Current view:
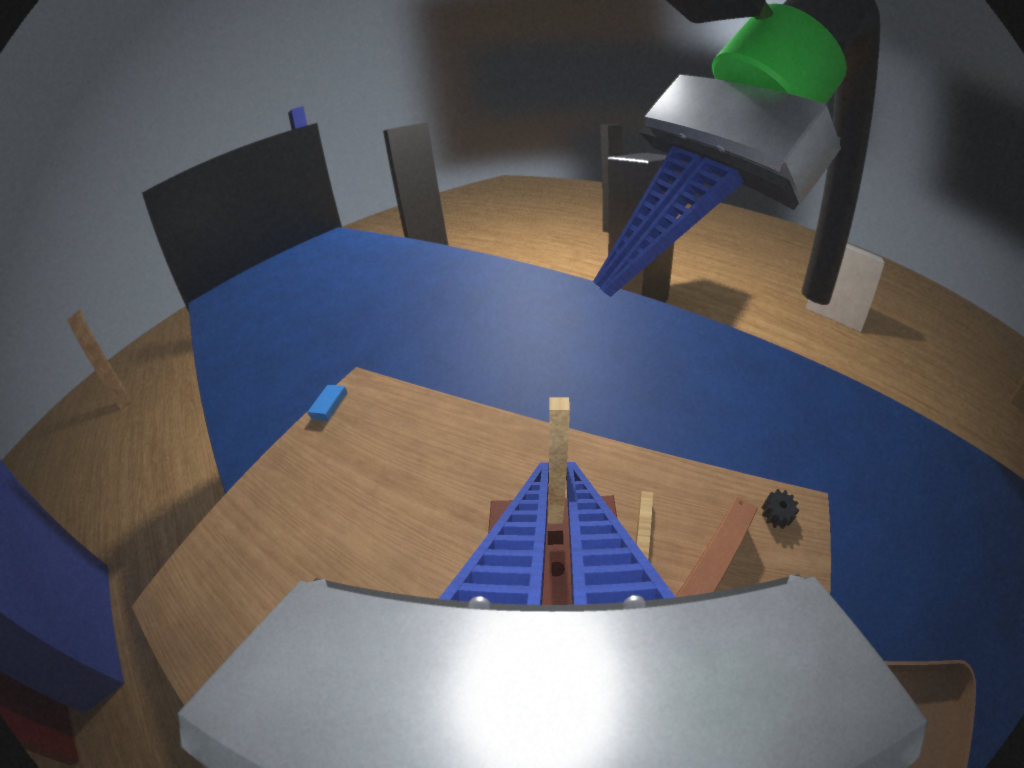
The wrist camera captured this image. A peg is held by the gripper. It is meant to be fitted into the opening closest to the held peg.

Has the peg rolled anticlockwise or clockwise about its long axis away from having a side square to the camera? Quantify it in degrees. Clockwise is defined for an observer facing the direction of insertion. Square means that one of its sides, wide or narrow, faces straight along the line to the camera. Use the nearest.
2° anticlockwise

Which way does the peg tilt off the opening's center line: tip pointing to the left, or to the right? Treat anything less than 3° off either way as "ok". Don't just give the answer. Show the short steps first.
Tip at [555, 517]
50 mm back along its center line: [558, 455]
If it were straight, that would be at [554, 463]
The difference has a component of 3.5 px to the right
At about 2.15 px/mm, that's 3.5 / 2.15 = 1.6 mm
Its top leans asin(1.6 / 50) = 2° that way, so its tip points to the left
So: ok

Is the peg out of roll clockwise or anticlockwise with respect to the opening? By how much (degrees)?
2° clockwise

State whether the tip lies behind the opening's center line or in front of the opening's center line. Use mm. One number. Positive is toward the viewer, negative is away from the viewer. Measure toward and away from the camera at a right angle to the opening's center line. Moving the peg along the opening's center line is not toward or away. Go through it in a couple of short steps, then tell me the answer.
Tip at [555, 517], opening at [555, 537]
Gap along the axis ≈ 12.2 mm
Pushed straight in, it lands at [555, 527]
Its miss has a component of 9.9 px away from the viewer
Scale that way ≈ 1.49 px/mm
Offset = 9.9 / 1.49 = 6.6 mm
So: -6.6

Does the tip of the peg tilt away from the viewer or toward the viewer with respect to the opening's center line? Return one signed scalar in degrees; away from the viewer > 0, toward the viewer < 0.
-5

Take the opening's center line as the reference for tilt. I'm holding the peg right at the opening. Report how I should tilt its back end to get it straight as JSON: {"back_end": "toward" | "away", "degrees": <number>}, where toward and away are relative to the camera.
{"back_end": "toward", "degrees": 5}

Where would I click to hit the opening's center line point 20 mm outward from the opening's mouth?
[555, 521]

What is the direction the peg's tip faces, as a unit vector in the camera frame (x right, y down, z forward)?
[0.06, 0.82, 0.56]

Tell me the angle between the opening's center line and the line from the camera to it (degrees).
27

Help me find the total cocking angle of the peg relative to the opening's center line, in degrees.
6
